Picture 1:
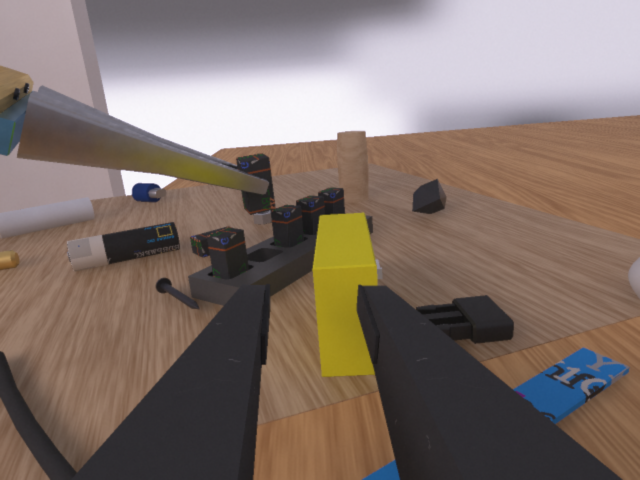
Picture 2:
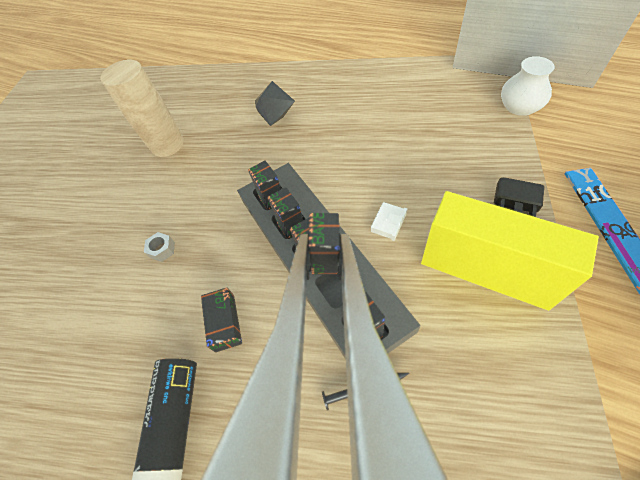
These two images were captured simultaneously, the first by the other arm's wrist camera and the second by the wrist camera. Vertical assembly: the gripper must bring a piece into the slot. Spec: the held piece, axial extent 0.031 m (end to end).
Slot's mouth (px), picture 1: (262, 254)
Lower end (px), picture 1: (259, 209)
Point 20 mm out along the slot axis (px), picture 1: (258, 222)
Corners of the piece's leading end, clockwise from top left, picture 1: (244, 209), (268, 203), (275, 209), (250, 215)
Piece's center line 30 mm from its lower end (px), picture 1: (252, 159)
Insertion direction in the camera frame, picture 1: [0.07, 0.95, 0.31]
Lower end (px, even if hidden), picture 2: (324, 259)
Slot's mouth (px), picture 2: (336, 286)
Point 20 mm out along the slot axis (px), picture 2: (333, 270)
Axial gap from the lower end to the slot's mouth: 26.8 mm
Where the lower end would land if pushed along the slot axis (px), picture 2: (329, 281)
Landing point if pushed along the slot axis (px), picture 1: (264, 251)

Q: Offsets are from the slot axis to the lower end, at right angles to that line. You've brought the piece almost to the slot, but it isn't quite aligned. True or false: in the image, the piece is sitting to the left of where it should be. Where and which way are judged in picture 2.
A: True

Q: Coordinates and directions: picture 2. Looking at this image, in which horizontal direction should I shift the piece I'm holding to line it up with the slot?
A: To the right.

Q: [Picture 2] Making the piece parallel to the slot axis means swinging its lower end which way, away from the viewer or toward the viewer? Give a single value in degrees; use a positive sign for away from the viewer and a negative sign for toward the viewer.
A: -4.0

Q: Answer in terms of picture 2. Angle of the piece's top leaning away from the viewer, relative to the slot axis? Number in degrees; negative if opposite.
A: -4.0

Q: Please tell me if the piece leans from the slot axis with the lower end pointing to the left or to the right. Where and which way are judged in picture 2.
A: Left

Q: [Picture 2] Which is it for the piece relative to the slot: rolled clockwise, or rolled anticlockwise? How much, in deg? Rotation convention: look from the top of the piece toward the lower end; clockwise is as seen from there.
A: Clockwise, 32.4°

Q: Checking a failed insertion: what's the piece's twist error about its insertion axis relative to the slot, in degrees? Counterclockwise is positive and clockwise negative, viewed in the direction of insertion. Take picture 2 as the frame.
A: -32.4°

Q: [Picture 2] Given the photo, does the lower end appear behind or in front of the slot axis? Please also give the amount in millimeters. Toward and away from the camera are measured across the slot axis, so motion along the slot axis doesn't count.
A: Behind, 3.7 mm

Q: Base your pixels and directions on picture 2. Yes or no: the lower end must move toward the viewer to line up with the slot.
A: Yes
